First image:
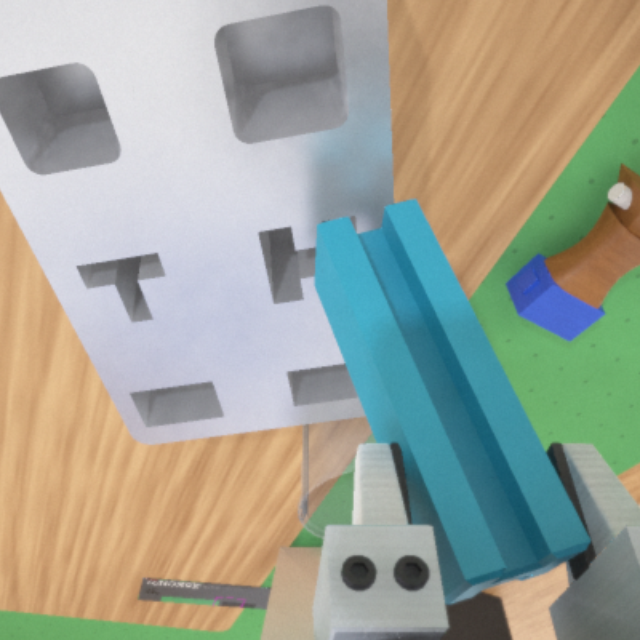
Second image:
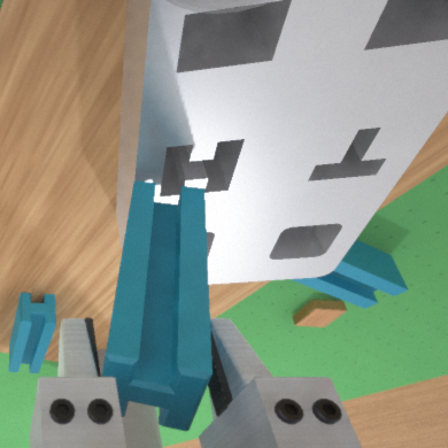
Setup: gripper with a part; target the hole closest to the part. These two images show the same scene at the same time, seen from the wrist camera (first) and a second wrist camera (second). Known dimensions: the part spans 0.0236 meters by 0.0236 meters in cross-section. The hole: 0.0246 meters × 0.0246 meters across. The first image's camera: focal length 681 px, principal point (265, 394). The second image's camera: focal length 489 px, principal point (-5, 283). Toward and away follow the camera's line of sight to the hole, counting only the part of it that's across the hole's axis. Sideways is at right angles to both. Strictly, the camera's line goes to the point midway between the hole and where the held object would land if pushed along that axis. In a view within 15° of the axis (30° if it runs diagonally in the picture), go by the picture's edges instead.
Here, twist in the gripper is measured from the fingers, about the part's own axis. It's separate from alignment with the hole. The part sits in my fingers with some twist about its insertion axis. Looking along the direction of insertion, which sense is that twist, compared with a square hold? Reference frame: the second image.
Counterclockwise
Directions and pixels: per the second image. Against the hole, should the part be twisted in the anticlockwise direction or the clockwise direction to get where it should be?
anticlockwise
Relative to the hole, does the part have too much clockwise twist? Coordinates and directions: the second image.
Yes.
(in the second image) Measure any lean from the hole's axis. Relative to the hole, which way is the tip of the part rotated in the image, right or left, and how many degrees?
Right, 7 degrees
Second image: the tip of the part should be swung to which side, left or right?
left
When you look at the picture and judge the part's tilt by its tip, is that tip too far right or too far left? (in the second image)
The tip is too far right.
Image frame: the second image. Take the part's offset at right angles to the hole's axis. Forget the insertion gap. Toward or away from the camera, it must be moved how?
Toward the camera
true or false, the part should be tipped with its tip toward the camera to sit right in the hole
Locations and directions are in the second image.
true
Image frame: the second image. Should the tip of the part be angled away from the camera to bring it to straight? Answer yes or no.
no
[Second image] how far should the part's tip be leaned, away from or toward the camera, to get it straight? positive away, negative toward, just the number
-19°
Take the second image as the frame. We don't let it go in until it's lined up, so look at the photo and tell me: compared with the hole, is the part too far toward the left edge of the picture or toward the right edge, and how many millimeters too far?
Toward the left edge, 15 mm
